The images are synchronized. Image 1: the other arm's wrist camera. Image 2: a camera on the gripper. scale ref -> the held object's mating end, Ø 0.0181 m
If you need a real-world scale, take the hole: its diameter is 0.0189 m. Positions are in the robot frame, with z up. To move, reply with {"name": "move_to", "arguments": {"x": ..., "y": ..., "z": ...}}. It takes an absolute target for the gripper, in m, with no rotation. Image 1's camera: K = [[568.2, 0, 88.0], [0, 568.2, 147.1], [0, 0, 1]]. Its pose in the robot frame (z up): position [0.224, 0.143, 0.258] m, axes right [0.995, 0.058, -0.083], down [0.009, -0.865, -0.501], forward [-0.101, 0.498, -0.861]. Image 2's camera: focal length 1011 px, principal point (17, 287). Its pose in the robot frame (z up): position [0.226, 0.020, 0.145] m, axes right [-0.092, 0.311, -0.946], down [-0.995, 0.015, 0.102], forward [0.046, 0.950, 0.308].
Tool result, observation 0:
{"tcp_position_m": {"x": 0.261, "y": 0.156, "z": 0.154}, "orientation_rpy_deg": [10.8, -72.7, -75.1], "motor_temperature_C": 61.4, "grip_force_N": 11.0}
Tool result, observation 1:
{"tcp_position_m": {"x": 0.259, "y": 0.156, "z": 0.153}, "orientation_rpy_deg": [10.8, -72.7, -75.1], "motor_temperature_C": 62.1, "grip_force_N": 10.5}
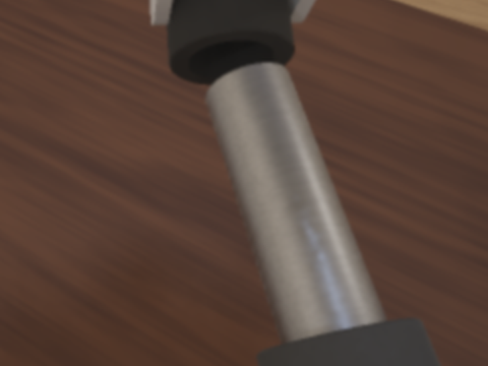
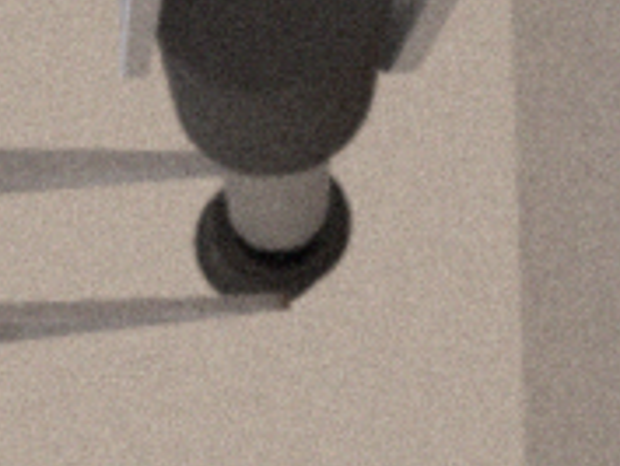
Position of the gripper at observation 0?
{"x": 0.261, "y": 0.156, "z": 0.154}
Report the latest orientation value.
[10.8, -72.7, -75.1]
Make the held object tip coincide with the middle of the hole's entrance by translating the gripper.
{"name": "move_to", "arguments": {"x": 0.256, "y": 0.164, "z": 0.153}}
